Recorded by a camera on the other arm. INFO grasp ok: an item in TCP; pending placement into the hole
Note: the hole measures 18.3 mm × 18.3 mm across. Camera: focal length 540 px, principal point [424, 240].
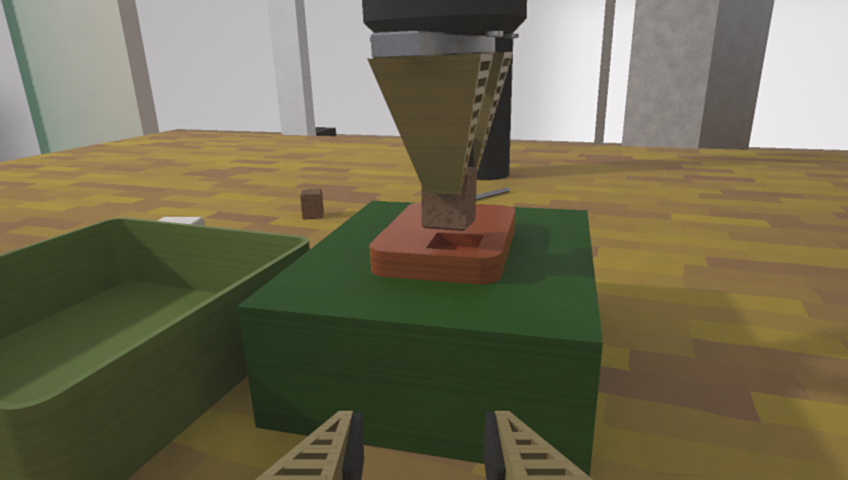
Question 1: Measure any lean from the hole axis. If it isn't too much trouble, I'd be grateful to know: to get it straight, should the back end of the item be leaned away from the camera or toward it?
Toward
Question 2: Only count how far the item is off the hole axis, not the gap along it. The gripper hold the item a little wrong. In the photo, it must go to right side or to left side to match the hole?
Right side
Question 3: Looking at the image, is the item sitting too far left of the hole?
Yes
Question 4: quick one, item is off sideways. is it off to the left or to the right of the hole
to the left
